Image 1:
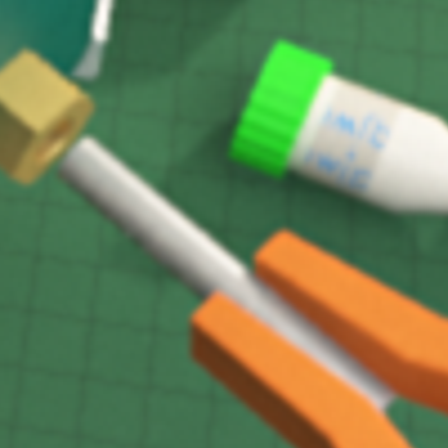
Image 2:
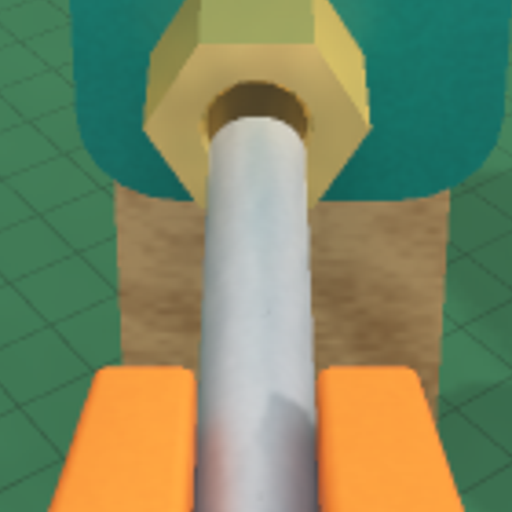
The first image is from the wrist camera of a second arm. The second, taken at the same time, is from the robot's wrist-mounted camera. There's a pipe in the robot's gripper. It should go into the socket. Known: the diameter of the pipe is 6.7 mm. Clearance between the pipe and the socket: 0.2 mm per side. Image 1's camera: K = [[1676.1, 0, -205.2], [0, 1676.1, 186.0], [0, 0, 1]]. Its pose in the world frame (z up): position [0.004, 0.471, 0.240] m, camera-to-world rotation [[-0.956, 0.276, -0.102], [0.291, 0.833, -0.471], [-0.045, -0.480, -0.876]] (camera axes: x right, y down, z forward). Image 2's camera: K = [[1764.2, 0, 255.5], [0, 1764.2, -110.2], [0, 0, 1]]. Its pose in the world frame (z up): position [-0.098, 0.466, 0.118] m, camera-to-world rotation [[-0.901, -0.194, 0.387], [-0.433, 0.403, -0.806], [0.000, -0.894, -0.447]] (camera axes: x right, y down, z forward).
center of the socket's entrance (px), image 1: (54, 141)
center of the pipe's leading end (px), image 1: (74, 157)
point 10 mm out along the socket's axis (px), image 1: (110, 188)
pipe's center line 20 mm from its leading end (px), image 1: (190, 256)
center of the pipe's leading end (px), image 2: (256, 156)
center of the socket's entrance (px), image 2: (256, 128)
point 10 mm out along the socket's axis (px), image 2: (256, 215)
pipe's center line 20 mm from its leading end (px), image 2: (256, 355)
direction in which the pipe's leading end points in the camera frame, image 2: [0.00, -0.45, 0.89]
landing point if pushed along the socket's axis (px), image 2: (256, 127)
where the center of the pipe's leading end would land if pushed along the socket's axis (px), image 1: (54, 140)
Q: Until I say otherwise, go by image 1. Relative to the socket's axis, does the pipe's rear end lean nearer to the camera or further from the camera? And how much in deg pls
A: 0°
